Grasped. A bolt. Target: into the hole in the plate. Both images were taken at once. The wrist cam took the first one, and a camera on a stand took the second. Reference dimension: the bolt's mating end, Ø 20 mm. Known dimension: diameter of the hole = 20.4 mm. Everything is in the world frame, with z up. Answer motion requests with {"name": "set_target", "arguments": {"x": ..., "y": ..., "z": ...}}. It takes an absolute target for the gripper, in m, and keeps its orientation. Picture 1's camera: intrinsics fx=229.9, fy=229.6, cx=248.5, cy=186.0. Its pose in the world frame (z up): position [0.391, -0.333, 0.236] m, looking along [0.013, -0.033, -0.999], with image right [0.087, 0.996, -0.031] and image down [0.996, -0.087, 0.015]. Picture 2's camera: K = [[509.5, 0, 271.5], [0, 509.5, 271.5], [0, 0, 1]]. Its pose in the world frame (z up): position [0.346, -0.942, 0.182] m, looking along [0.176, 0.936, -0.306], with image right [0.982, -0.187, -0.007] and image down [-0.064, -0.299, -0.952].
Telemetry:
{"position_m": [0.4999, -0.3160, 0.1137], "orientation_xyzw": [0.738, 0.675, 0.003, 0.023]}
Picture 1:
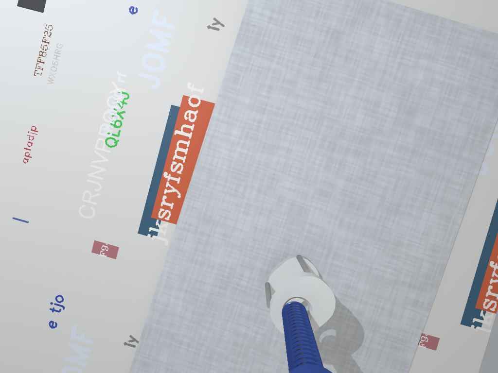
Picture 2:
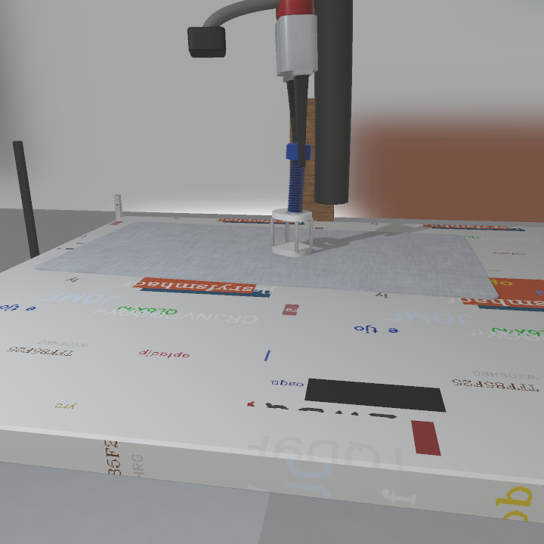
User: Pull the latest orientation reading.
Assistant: [0.738, 0.675, 0.003, 0.023]
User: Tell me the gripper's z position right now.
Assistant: 0.1137 m
